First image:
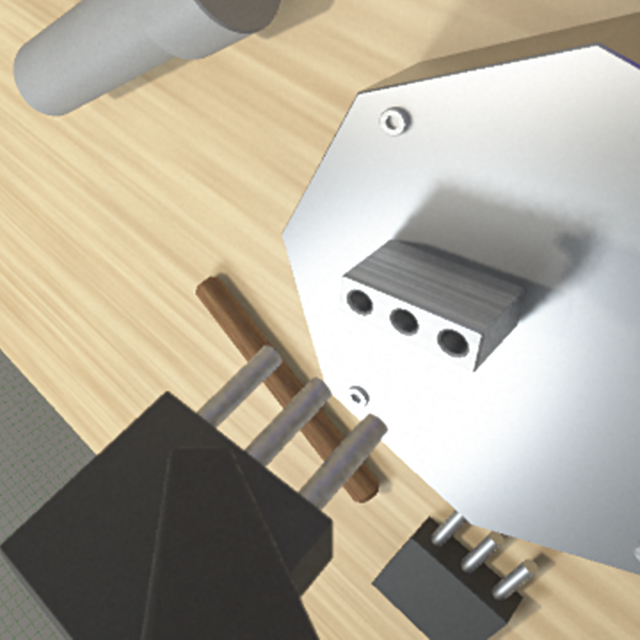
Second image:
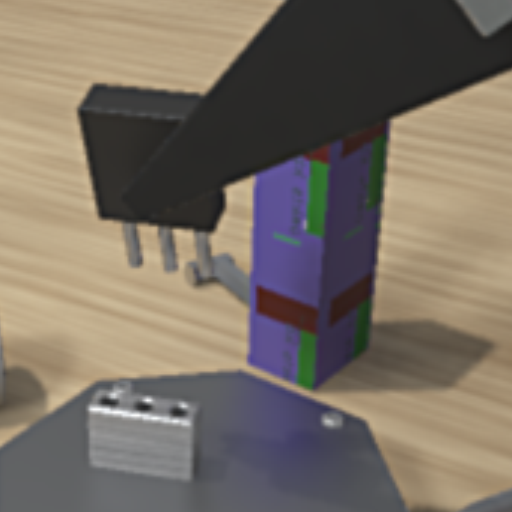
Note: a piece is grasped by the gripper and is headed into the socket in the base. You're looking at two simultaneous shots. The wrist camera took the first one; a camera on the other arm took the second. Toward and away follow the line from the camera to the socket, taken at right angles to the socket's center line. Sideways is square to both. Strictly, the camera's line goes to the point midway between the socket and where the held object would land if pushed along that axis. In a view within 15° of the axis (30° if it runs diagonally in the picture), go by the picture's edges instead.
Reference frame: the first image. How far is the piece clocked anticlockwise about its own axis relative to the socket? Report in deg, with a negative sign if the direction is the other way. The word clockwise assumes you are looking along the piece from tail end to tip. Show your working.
Across its tip, its midline runs from [264, 349] to [388, 429]
Matched to the socket, that would run from [264, 352] to [388, 426]
So it's rolled about 4° clockwise
=> -4
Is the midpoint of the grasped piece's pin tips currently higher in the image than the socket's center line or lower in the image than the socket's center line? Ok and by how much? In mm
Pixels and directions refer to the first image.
Higher, 0.8 mm
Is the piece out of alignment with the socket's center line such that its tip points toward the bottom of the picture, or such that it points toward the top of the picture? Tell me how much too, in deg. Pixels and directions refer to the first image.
Up, 4 degrees
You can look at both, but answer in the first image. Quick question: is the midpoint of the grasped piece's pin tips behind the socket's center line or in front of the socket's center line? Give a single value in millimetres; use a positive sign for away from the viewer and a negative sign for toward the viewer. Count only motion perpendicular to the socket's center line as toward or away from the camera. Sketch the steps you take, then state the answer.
The first image: tip at [322, 386], socket at [404, 322]
The second image: tip at [171, 268], socket at [144, 405]
Let g be the gap along the axis, d the offset away from the first image's camera, and s the offset downward in the first image
s ≈ -0.8 mm
In the first image it looks 13.2 mm out along the axis: 0.66 g + 0.75 d = 13.2
In the second image it looks 29.2 mm out along the axis: 0.82 g - 0.4 d - 0.41 s = 29.2
Solving: g = 30.6 mm, d = -9.4 mm
=> -9.4
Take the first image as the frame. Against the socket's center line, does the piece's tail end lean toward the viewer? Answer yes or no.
No
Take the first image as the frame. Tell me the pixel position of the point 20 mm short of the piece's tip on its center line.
[218, 497]
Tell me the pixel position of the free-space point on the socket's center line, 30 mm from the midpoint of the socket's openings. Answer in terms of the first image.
[295, 419]
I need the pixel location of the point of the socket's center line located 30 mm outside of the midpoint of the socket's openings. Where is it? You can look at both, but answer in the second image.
[142, 287]
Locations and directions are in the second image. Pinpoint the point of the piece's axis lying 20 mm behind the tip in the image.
[159, 194]
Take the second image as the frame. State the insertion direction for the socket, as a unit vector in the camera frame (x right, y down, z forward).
[-0.02, 0.86, 0.51]
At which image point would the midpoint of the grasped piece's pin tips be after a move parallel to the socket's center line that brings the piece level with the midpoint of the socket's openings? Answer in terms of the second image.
[171, 386]
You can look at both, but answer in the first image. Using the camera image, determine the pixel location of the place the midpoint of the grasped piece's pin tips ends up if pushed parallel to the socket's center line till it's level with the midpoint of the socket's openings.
[435, 286]
